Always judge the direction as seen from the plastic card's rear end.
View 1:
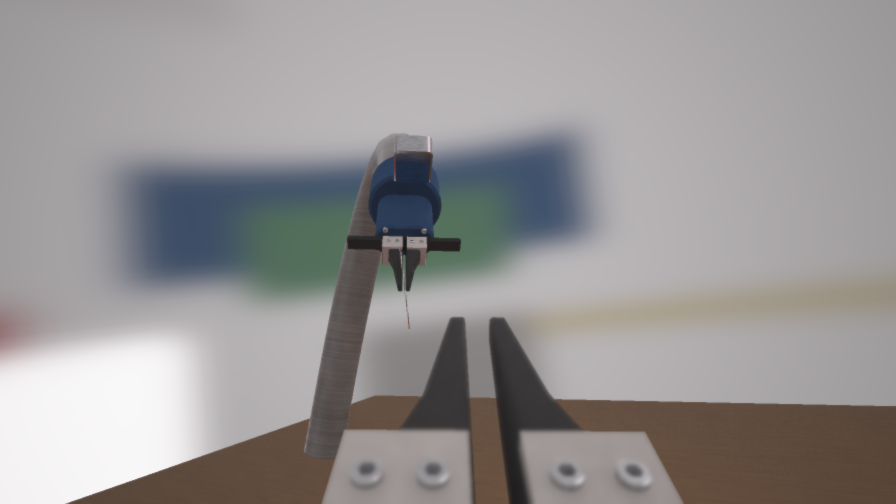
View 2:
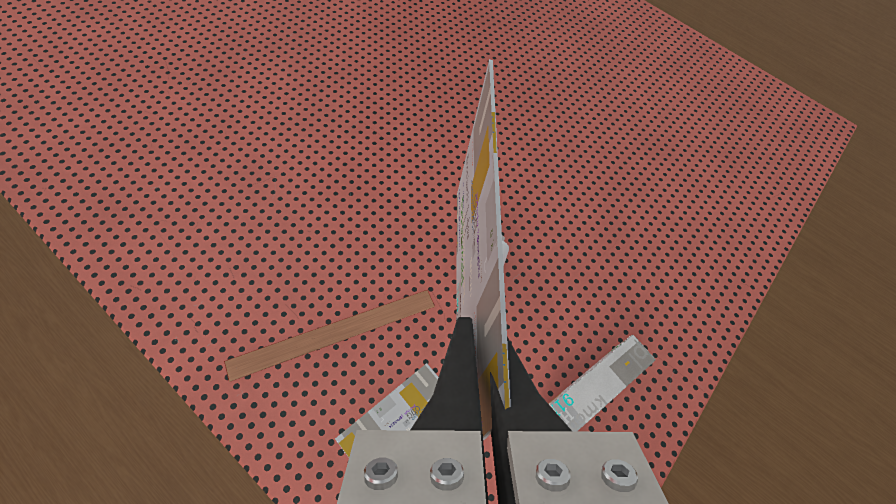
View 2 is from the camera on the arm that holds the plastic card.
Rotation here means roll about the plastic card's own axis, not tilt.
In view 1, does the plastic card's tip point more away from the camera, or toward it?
toward

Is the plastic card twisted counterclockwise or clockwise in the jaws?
clockwise

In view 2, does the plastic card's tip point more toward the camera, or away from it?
away
